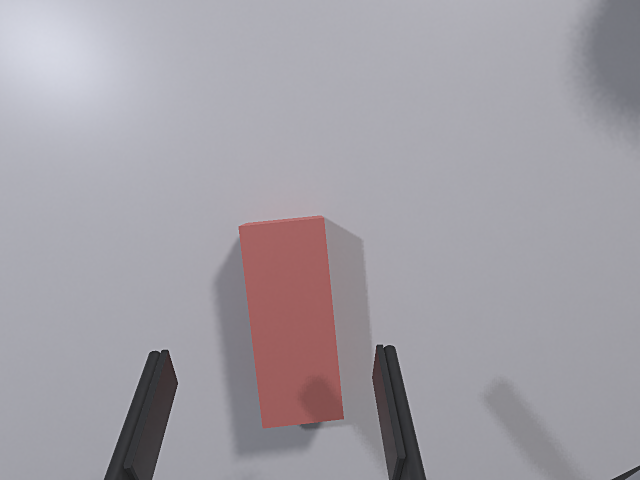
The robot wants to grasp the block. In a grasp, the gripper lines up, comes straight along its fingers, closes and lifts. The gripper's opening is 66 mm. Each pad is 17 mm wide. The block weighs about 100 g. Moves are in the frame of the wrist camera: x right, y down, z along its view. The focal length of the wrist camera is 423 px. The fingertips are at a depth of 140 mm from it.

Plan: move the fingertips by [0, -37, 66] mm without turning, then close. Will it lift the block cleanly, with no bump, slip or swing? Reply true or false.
true
